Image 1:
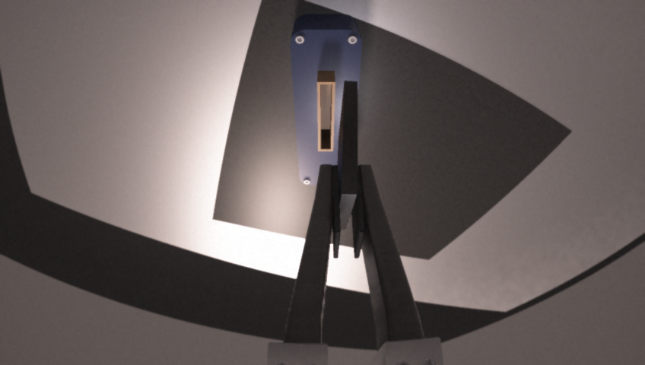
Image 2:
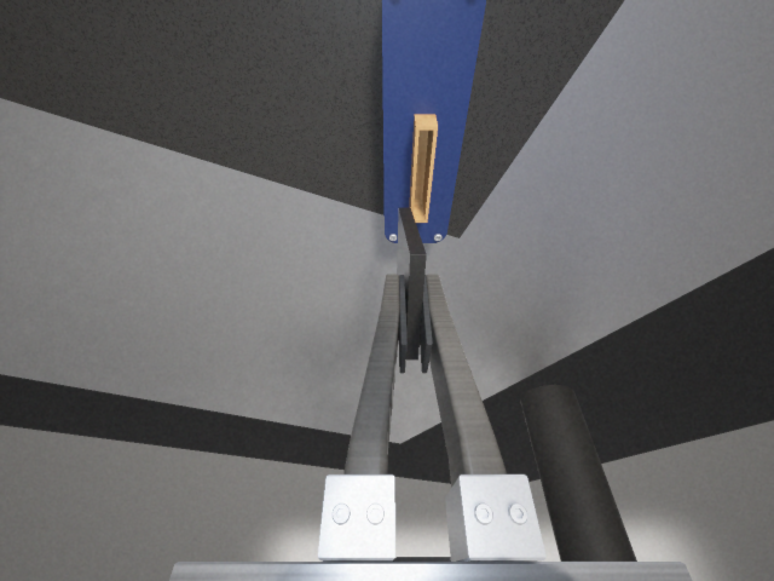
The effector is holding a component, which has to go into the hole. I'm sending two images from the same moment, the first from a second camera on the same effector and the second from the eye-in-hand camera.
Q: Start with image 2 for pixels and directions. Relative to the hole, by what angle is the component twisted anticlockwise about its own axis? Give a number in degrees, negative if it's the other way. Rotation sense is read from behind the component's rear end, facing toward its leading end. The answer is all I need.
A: -1.0
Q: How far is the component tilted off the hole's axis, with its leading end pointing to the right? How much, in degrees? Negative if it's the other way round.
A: -5.0
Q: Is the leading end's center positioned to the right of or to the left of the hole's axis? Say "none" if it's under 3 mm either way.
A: left
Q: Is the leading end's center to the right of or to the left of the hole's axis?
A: left
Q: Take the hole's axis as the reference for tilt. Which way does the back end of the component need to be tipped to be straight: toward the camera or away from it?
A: The back end needs to be tipped away from the camera.
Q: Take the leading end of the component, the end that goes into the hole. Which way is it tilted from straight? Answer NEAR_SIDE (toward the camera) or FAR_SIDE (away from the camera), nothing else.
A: FAR_SIDE
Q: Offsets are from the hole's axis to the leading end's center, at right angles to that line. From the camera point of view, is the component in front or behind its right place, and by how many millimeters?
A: Behind, 24 mm
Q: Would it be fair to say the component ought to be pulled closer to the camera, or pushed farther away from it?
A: pulled
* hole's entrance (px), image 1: (325, 119)
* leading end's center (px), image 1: (346, 113)
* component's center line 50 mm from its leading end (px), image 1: (344, 211)
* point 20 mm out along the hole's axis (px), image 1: (326, 141)
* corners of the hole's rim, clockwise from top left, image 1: (320, 84), (332, 84), (330, 149), (320, 149)
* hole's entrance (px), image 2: (422, 180)
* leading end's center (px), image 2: (402, 254)
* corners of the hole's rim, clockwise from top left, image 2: (419, 130), (433, 130), (424, 220), (413, 220)
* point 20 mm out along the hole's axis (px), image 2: (425, 203)
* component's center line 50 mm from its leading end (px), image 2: (414, 310)
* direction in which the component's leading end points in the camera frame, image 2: [-0.05, -0.53, 0.84]
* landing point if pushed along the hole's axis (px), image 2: (401, 221)
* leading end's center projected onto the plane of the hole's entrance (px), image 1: (343, 83)
